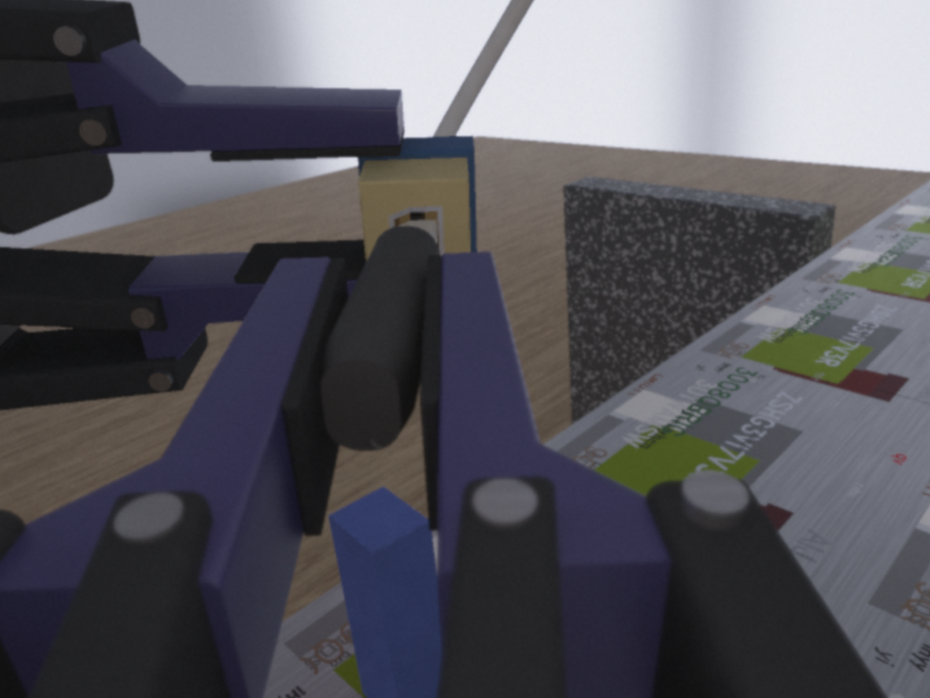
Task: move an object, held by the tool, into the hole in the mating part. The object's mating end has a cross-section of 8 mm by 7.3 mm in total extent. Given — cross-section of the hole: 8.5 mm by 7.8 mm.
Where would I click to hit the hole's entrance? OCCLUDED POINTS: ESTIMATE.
(416, 234)

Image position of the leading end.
(416, 242)

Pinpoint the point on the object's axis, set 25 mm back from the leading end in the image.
(397, 300)

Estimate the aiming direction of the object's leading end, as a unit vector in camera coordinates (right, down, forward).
[0.03, -0.42, 0.91]

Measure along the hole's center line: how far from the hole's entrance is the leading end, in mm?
5.6 mm

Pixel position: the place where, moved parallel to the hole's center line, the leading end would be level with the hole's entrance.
(417, 230)

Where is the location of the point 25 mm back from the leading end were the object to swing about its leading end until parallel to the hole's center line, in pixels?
(410, 309)

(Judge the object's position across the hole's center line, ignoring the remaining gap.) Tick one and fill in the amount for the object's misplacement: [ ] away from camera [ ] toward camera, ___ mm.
Toward camera, 0.8 mm

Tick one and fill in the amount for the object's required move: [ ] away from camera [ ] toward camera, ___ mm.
Away from camera, 0.8 mm

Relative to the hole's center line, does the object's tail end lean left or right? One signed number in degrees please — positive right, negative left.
-4

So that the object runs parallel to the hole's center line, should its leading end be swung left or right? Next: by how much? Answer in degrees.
4 degrees left

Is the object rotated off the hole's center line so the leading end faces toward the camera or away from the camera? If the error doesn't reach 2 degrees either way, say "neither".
Away
